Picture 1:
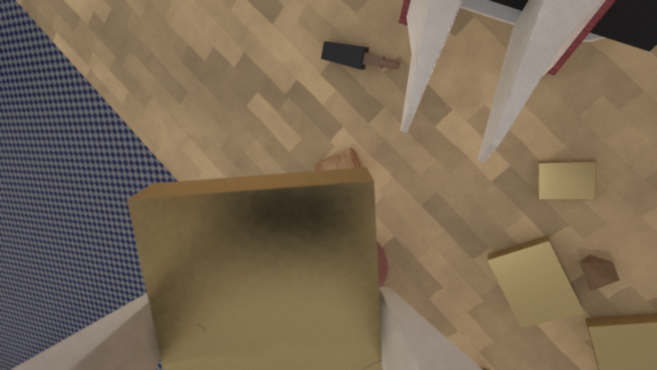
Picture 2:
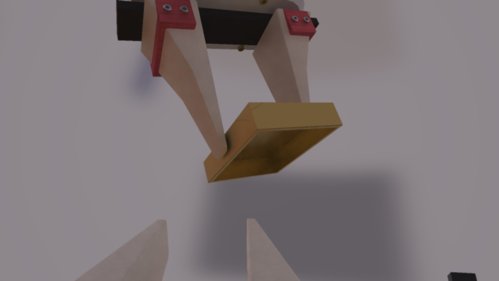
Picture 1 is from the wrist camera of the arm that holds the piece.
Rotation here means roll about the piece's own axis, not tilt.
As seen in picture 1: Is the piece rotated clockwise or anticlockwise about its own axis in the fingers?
anticlockwise
